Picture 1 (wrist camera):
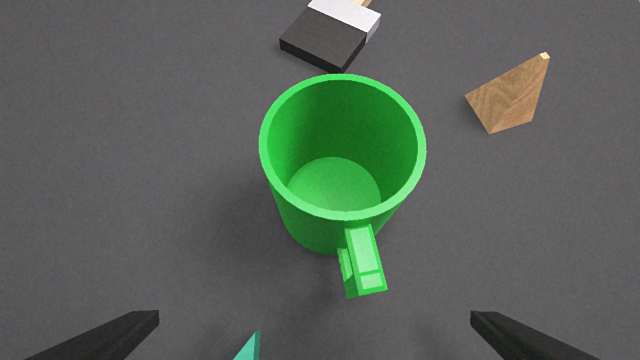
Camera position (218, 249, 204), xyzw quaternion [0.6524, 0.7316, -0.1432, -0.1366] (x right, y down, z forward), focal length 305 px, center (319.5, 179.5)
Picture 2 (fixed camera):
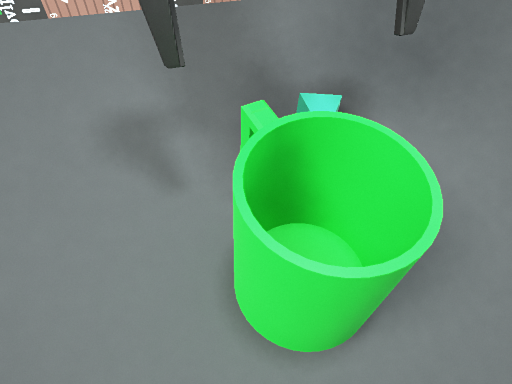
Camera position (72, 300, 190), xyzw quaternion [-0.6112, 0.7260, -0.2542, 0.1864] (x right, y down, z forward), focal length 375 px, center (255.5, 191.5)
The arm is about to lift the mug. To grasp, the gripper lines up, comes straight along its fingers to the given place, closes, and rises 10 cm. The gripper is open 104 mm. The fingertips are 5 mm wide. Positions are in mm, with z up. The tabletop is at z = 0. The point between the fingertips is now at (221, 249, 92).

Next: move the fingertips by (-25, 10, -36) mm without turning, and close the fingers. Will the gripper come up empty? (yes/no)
no

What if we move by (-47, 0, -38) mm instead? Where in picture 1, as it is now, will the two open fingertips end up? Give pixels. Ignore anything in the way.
(224, 214) and (427, 215)

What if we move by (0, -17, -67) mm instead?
(188, 309) and (380, 310)

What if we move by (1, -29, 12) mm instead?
(45, 309) and (390, 310)

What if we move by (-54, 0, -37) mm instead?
(227, 201) and (427, 202)
